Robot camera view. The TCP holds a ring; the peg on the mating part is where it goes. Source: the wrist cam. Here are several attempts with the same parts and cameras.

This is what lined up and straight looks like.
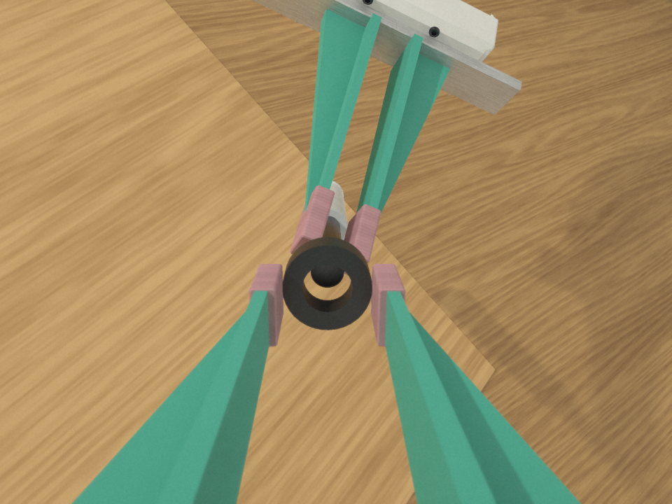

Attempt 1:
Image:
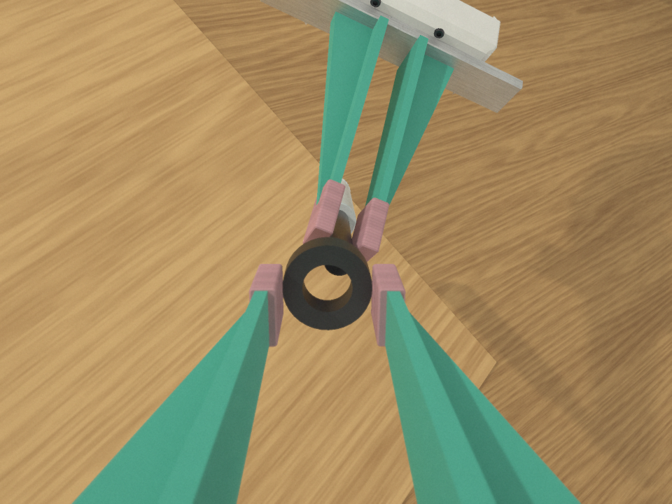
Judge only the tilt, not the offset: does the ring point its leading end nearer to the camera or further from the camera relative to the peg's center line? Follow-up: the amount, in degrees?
0 degrees

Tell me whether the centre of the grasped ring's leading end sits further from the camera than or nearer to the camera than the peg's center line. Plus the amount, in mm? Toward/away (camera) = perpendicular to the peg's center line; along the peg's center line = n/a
Further, 0.4 mm
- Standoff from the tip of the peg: 17.5 mm

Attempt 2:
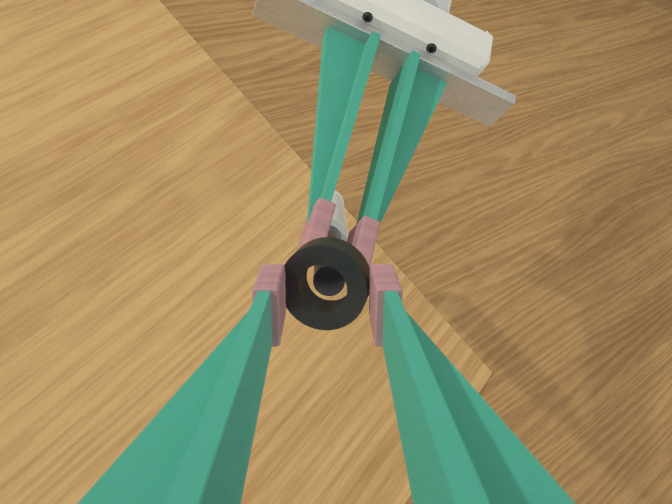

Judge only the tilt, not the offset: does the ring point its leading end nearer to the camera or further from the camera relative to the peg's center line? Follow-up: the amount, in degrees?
0 degrees

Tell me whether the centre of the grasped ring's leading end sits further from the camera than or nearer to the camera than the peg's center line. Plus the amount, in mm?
Nearer, 6.2 mm
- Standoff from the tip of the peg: 14.5 mm

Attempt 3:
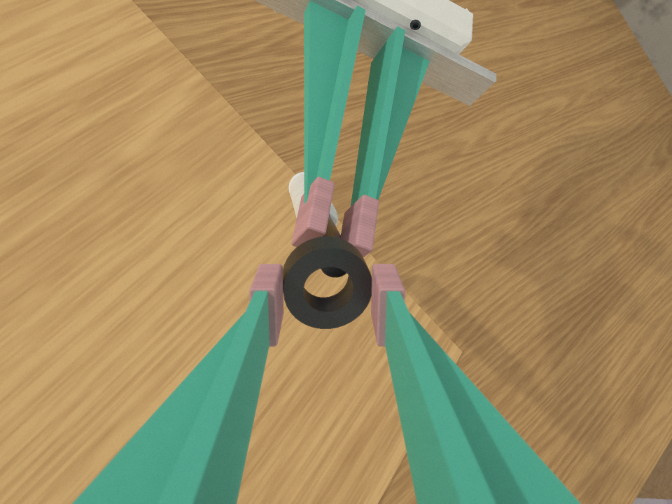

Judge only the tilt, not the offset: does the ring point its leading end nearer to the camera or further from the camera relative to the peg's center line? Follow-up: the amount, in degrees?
Nearer, 5 degrees
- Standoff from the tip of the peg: 9.4 mm
